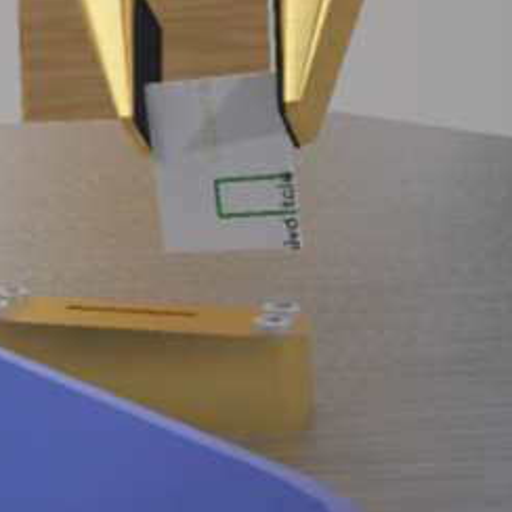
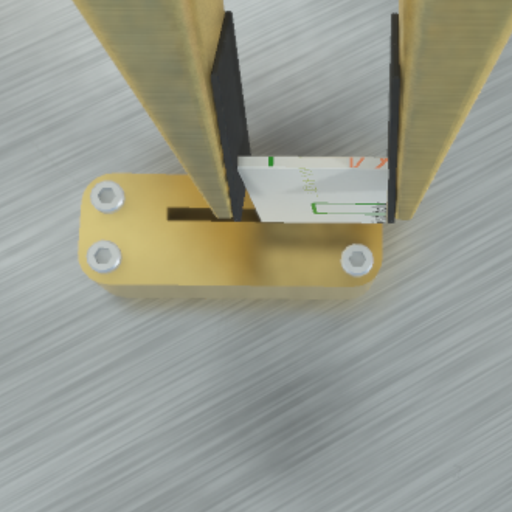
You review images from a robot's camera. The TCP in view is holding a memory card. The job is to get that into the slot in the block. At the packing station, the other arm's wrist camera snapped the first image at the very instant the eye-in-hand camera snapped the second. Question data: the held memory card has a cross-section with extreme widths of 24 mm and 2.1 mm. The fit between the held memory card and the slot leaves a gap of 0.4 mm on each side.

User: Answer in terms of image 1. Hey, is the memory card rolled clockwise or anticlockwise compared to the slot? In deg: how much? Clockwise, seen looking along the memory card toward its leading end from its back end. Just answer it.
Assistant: 1° clockwise

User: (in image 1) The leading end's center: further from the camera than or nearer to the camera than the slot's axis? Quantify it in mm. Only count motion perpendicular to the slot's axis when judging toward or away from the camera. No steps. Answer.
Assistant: 7.3 mm nearer

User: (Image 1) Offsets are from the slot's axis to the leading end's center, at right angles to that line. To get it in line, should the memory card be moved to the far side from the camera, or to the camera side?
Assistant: To the far side from the camera, 7.3 mm.

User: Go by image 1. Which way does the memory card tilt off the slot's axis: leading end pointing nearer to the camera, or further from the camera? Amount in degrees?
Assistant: 2° nearer

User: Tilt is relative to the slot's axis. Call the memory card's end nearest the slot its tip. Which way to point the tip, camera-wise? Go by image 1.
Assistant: Away from the camera.

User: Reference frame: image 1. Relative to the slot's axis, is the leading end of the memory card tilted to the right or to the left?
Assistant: Right
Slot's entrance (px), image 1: (130, 311)
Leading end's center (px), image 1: (232, 251)
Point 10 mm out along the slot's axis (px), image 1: (128, 259)
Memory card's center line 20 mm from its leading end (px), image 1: (218, 142)
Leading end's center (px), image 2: (323, 217)
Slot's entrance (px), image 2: (227, 214)
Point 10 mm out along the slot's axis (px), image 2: (223, 202)
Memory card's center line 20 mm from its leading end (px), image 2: (317, 185)
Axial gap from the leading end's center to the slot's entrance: 13.0 mm
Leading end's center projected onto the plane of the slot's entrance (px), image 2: (321, 233)
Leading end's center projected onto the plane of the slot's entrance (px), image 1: (234, 321)

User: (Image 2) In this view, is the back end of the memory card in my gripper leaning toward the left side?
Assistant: Yes

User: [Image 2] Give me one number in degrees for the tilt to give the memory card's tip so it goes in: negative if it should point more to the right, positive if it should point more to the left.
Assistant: +5°
